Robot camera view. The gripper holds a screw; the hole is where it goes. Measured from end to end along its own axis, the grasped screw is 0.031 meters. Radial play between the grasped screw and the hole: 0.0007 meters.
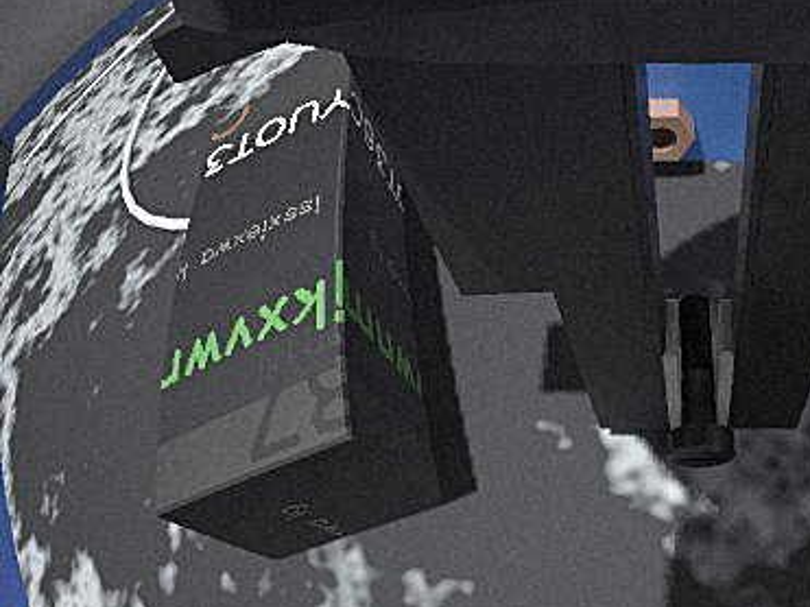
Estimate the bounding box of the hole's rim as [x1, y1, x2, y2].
[643, 127, 677, 151]

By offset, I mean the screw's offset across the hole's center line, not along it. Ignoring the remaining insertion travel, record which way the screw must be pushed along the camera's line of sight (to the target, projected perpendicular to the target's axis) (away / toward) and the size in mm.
Toward, 5.3 mm

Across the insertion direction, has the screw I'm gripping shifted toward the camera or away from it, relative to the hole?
It has shifted away from the camera.

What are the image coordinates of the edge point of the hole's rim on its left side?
[643, 139]

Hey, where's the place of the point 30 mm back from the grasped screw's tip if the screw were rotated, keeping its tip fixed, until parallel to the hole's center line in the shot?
[697, 453]

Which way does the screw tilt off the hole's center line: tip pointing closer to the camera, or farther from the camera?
Closer

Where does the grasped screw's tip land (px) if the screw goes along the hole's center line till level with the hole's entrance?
[690, 157]

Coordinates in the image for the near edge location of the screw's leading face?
[694, 292]

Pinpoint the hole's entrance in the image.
[660, 139]

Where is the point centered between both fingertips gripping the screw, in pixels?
[698, 406]

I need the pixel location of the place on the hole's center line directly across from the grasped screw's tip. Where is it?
[657, 284]

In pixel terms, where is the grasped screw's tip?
[693, 300]

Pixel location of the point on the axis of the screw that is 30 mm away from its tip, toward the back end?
[701, 455]

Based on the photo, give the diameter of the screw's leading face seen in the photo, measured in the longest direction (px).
31 px

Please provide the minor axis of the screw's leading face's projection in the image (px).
16 px

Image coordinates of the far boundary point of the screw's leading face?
[693, 308]
